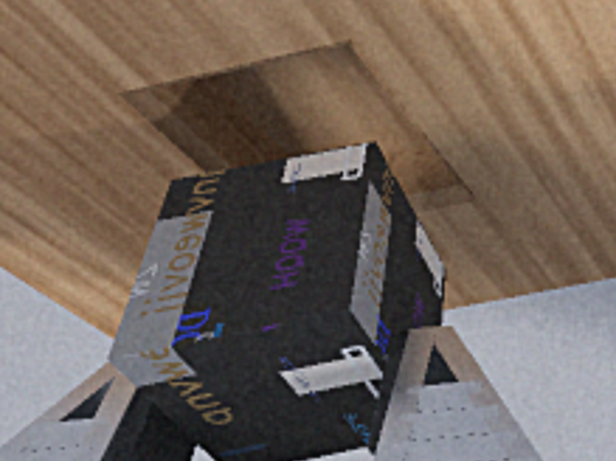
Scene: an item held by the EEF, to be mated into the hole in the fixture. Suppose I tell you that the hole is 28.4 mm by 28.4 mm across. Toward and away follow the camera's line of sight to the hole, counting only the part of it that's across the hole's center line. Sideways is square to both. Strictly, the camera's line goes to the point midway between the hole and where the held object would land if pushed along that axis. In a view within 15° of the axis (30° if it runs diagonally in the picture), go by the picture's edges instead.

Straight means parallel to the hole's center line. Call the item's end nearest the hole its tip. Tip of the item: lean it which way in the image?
Right
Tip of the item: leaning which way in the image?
Left
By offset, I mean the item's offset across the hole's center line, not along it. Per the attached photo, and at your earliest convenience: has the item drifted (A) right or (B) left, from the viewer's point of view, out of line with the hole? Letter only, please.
A
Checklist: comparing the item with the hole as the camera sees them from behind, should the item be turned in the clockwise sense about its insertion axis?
No
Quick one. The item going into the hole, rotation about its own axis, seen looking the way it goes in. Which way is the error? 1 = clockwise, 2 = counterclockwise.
1
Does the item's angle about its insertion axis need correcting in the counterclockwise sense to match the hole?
Yes.
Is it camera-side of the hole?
No.
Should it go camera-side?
Yes.
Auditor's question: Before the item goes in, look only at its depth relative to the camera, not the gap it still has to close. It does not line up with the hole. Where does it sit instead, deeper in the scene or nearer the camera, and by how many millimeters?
Deeper in the scene, 1.0 mm
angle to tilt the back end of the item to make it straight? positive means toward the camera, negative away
-9°
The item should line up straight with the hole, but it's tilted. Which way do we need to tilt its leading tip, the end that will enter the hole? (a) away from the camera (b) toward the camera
b
